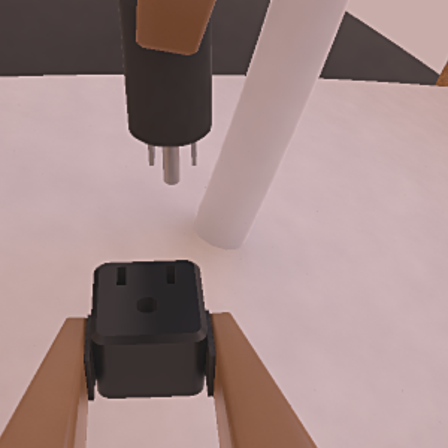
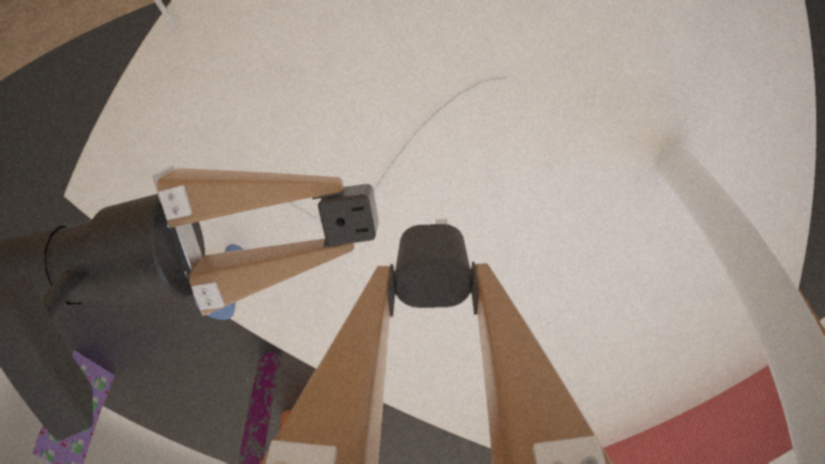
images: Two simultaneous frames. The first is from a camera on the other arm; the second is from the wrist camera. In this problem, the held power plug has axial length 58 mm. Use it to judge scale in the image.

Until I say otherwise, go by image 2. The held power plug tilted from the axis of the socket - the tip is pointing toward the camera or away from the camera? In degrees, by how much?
1 degree away
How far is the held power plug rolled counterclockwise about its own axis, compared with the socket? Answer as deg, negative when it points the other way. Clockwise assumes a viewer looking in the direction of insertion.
-5
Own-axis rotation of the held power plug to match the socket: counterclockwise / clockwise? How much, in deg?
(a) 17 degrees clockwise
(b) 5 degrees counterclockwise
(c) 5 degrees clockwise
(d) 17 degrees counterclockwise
b
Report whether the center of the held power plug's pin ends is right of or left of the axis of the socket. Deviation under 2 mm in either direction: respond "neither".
right
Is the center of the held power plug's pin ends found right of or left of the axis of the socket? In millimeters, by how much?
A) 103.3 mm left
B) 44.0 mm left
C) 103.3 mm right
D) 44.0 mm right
D
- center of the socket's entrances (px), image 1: [146, 288]
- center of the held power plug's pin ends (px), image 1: [172, 170]
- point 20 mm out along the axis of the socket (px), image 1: [144, 225]
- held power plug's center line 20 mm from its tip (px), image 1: [170, 111]
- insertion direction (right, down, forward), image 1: [0.04, 0.77, 0.63]
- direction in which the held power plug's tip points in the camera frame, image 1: [0.06, 0.76, 0.65]
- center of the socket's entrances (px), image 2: [350, 220]
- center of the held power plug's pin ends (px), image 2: [431, 231]
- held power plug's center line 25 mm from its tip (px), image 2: [432, 251]
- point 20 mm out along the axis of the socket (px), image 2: [345, 235]
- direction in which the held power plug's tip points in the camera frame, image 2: [0.05, -0.36, 0.93]
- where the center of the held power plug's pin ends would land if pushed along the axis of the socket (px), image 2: [431, 226]
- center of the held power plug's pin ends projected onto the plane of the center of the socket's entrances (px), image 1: [172, 190]
